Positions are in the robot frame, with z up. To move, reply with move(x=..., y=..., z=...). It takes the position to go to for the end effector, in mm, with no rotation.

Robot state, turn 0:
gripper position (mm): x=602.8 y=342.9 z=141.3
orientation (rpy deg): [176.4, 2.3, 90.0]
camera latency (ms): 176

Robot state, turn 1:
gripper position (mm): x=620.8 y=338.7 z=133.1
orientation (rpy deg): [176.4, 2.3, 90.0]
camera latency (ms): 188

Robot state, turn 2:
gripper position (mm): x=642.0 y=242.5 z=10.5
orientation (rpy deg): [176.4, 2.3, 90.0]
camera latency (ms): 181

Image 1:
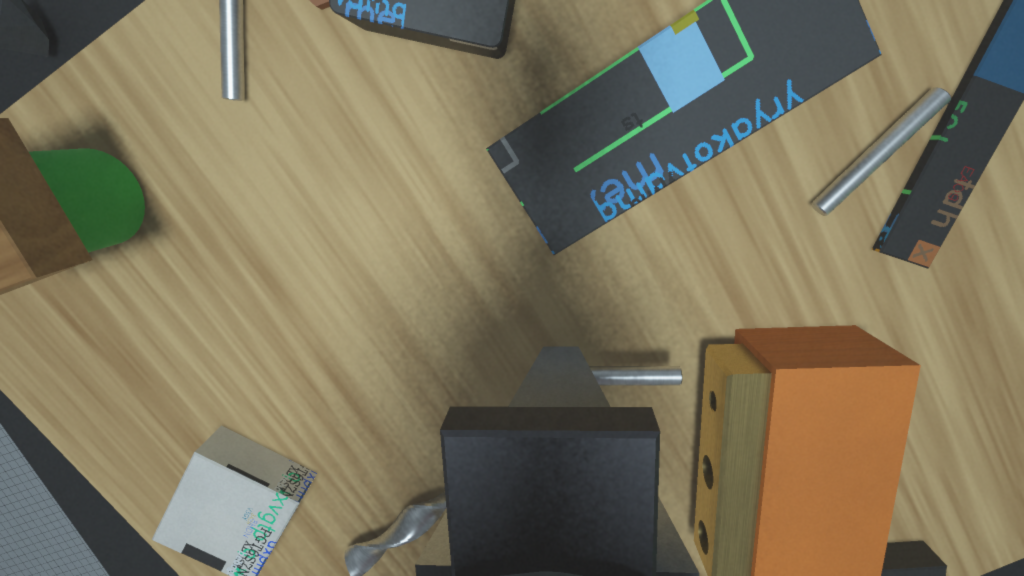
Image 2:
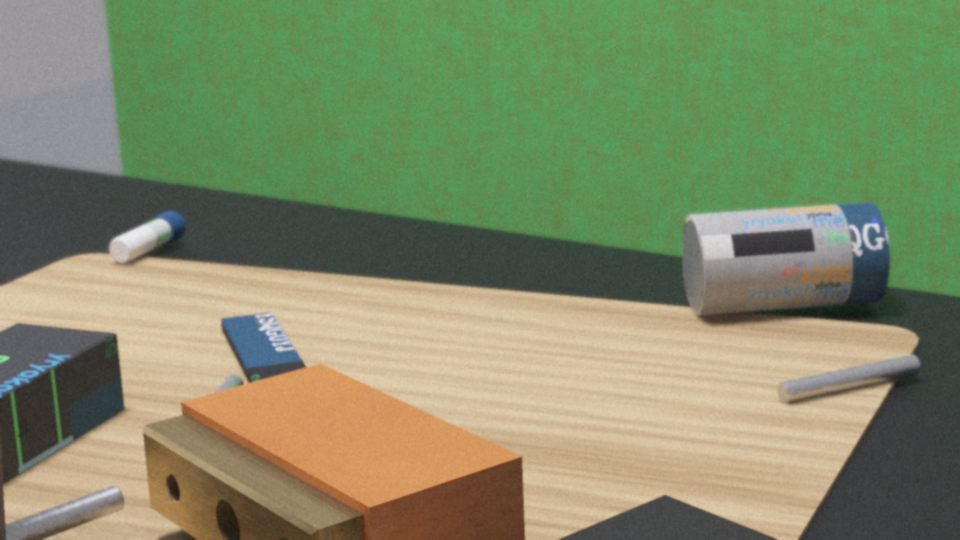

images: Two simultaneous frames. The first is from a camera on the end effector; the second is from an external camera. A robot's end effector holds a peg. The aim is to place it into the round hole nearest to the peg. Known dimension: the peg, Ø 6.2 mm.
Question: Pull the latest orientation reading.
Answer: [176.4, 2.3, 90.0]
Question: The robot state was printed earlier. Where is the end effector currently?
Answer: x=642.0 y=242.5 z=10.5
